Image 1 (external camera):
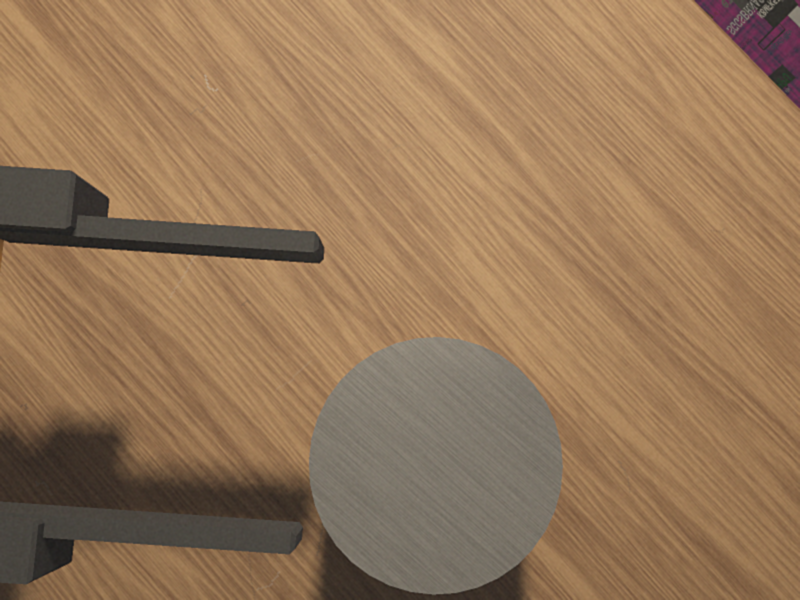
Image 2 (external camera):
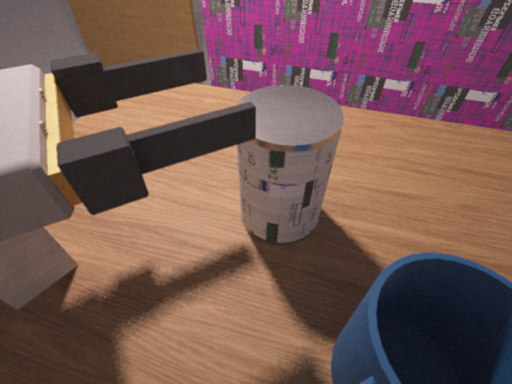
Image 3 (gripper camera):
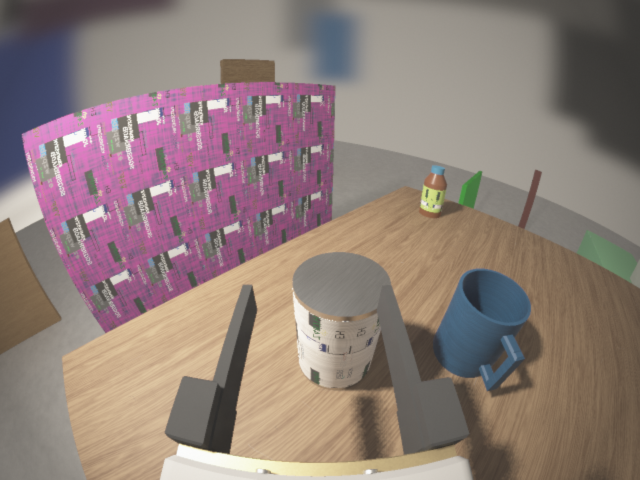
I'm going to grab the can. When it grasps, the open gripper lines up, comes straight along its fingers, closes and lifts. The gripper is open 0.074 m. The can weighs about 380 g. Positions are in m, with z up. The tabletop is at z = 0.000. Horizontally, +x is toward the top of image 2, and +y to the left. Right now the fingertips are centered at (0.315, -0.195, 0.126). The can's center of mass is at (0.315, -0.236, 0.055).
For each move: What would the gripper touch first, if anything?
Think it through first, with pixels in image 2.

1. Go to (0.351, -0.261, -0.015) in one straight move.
Path of the gripper's tip: (226, 88) to (300, 194)
Height above the table: 0.126 m to -0.015 m
After 0.012 m, a finger hits the can at (261, 139).
Answer: The can
